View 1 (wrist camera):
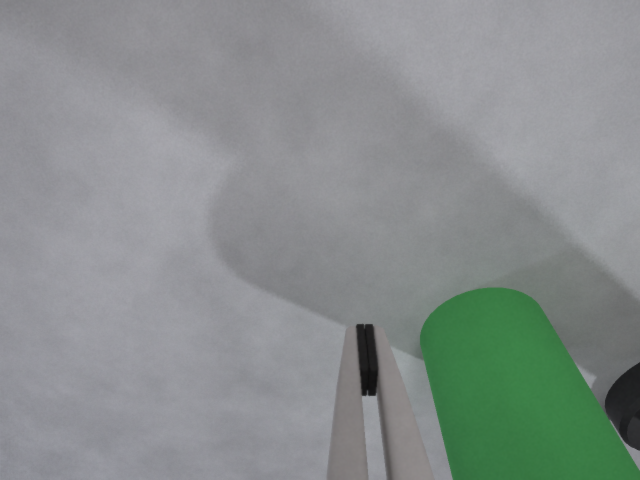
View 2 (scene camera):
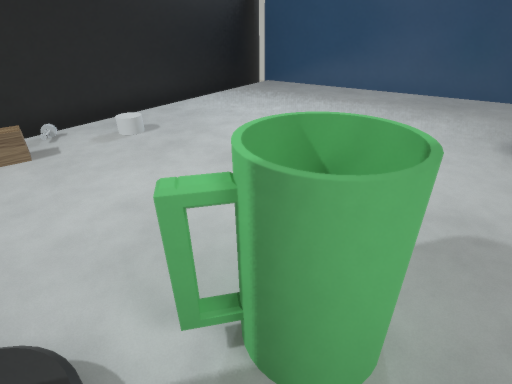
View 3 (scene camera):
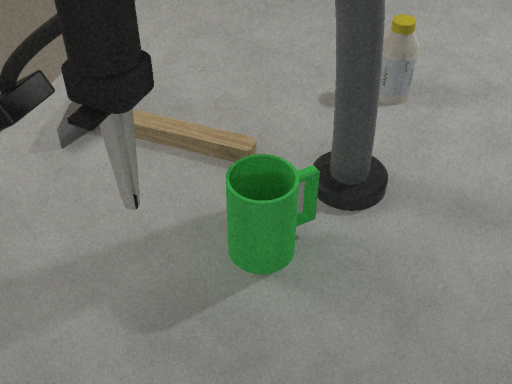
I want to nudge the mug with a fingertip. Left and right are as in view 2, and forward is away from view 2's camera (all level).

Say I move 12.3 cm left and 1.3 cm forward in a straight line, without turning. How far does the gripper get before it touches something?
About 8.4 cm
